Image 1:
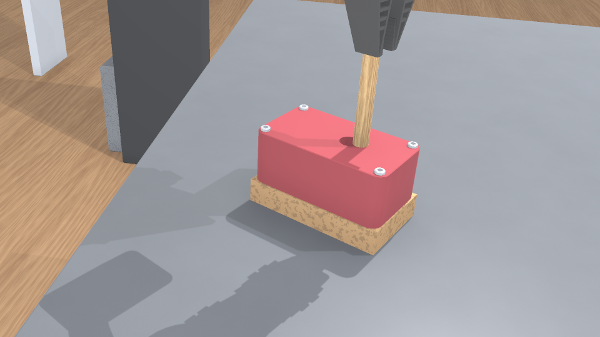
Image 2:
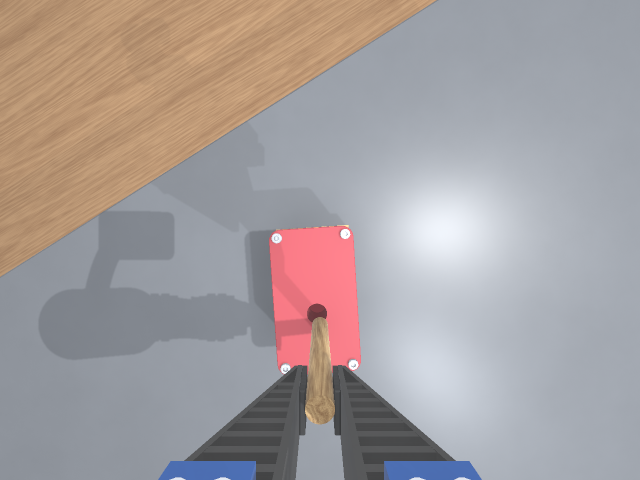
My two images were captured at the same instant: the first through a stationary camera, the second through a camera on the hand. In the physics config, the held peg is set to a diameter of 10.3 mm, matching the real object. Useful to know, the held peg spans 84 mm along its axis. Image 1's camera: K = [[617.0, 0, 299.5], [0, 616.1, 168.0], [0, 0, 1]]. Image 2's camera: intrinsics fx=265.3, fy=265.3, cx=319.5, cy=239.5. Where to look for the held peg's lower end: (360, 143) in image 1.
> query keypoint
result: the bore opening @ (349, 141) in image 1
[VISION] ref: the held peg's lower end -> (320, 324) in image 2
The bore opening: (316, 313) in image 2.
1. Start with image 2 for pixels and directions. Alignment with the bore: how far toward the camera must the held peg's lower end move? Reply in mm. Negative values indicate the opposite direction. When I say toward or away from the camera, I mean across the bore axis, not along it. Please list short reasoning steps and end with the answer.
Image 2: tip at (320, 324), bore at (316, 313)
Image 1: tip at (360, 143), bore at (349, 141)
Let g be the gap along the axis, d the offset away from image 2's camera, and s the offset to the right in image 2
s ≈ 2.1 mm
In image 2 it looks 7.0 mm out along the axis: 0.29 g + 0.96 d - 0.02 s = 7.0
In image 1 it looks -0.9 mm out along the axis: 0.89 g - 0.25 d + 0.38 s = -0.9
Solving: g = 0.1 mm, d = 7.3 mm
Answer: +7.3

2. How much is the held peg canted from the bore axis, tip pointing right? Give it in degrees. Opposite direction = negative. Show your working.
Tip at (320, 324)
50 mm back along its center line: (320, 361)
If it were straight, that would be at (320, 361)
The difference has a component of 0.0 px left
At about 2.11 px/mm, that's 0.0 / 2.11 = 0.0 mm
Its back end leans asin(0.0 / 50) = 0° that way
Answer: 0
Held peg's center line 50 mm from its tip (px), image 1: (369, 71)
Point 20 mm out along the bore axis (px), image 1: (352, 113)
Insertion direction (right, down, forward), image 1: [-0.06, 0.86, 0.50]
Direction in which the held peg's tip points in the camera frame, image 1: [-0.06, 0.86, 0.50]
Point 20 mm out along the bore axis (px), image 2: (316, 324)
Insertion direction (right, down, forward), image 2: [0.00, -0.03, 1.00]
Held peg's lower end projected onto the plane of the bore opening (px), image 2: (320, 324)
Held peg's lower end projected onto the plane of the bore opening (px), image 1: (360, 144)

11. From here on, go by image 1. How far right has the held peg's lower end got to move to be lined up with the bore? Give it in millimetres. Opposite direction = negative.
-7.3
